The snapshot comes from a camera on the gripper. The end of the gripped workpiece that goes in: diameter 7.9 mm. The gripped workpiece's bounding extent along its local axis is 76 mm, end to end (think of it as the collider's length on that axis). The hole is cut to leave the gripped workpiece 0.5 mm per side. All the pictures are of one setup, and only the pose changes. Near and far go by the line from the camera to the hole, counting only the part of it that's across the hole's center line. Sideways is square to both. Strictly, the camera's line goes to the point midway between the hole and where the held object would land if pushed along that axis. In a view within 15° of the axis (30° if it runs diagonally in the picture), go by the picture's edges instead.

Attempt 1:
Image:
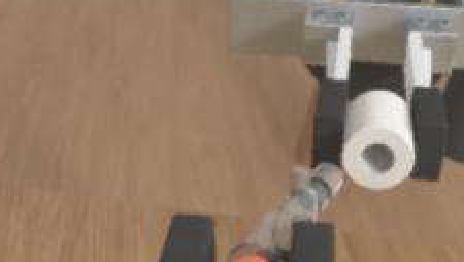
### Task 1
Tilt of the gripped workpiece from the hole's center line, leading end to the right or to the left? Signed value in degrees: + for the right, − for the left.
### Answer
11.5
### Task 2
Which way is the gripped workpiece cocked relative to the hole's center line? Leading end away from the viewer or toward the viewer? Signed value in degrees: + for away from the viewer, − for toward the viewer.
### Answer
9.5
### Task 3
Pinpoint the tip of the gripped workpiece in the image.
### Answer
(328, 177)
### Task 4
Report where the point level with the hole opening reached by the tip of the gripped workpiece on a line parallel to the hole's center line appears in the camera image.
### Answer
(329, 165)

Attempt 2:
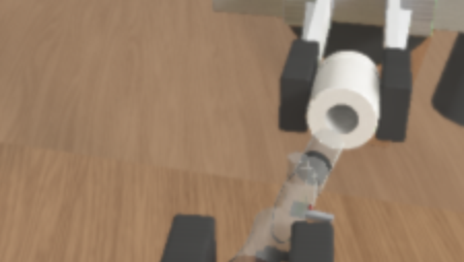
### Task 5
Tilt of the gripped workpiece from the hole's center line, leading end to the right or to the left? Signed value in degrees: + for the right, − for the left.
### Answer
9.8
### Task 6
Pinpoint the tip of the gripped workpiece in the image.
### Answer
(327, 142)
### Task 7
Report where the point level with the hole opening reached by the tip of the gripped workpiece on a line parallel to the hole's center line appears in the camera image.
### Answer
(331, 120)

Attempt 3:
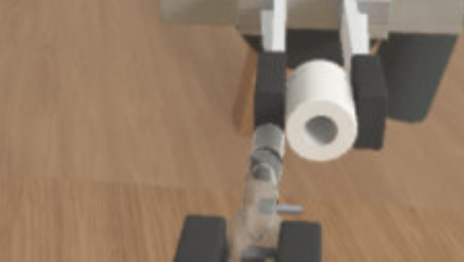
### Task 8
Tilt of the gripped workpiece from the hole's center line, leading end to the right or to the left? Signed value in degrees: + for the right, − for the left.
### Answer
2.3
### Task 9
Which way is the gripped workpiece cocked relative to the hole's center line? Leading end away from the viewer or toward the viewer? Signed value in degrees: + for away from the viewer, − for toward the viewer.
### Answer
0.1
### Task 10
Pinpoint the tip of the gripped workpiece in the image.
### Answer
(269, 137)
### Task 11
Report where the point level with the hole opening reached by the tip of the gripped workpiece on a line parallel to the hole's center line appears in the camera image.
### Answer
(269, 128)

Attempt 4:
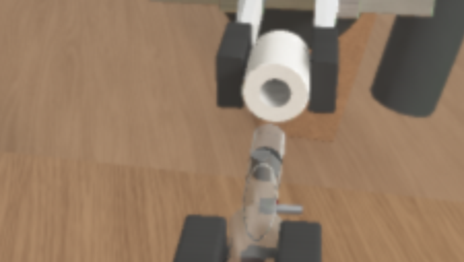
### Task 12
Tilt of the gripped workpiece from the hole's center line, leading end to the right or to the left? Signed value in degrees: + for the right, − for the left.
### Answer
0.0
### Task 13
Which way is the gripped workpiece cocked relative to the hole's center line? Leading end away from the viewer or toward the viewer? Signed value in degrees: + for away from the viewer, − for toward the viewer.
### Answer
0.0
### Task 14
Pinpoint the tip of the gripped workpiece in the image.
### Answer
(269, 137)
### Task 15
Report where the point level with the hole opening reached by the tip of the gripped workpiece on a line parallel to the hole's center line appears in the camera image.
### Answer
(275, 93)

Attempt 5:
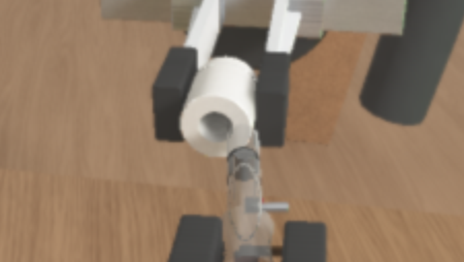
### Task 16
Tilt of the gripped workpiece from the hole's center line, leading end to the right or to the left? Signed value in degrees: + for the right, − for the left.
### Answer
-6.5
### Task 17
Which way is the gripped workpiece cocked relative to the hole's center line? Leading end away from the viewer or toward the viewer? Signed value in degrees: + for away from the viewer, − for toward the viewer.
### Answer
1.8
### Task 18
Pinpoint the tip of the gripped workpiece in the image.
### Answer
(242, 137)
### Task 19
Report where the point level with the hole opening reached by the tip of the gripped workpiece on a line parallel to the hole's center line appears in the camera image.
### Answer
(243, 129)

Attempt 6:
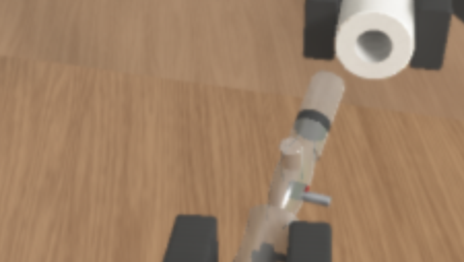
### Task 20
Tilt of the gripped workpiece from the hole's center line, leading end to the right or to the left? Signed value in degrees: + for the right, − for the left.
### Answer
9.1
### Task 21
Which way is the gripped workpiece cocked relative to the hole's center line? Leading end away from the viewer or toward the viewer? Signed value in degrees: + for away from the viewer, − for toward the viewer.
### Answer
-16.6
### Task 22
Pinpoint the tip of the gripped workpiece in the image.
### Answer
(328, 82)
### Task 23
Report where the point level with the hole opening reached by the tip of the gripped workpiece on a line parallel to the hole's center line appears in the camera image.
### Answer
(332, 58)

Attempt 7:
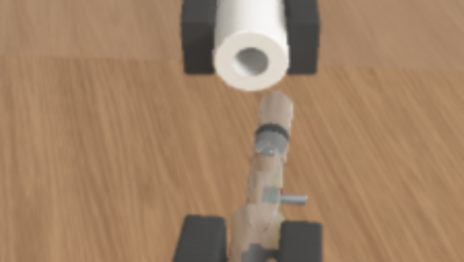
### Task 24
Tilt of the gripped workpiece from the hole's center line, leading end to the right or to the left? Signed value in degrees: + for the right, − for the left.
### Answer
7.4
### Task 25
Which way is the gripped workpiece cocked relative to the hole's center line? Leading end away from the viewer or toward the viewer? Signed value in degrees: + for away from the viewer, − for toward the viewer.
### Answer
0.4
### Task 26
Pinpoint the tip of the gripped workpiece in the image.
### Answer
(276, 104)
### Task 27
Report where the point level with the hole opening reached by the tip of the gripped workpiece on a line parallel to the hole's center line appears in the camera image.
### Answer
(275, 75)

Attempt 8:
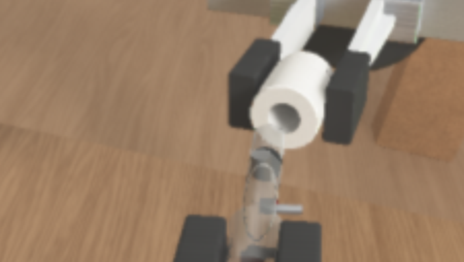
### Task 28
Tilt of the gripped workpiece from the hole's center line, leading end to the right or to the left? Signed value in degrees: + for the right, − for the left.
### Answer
-10.5
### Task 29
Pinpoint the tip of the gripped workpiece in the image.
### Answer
(269, 137)
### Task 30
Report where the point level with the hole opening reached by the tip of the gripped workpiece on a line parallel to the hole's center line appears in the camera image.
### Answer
(279, 119)
